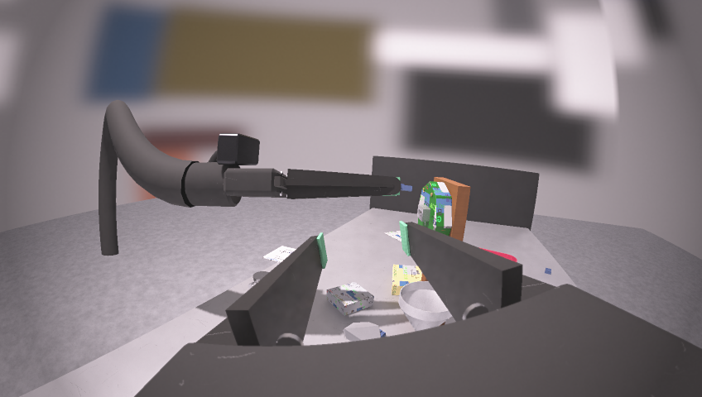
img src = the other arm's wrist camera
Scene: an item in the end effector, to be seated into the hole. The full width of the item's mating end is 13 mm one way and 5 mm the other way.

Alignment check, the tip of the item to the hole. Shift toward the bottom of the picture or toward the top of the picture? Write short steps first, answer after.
Tip at [411, 188], hole at [419, 212]
Gap along the axis ≈ 14.2 mm
Pushed straight in, it lands at [424, 189]
Its miss has a component of 23.3 px toward the top of the picture
Scale that way ≈ 0.91 px/mm
Offset = 23.3 / 0.91 = 25.6 mm
Answer: down
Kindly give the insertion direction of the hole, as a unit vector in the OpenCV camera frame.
[1.00, 0.05, 0.02]
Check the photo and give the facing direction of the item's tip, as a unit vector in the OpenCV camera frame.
[0.98, 0.12, -0.13]
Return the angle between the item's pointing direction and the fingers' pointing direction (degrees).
15
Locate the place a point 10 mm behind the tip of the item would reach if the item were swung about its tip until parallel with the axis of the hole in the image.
[402, 188]
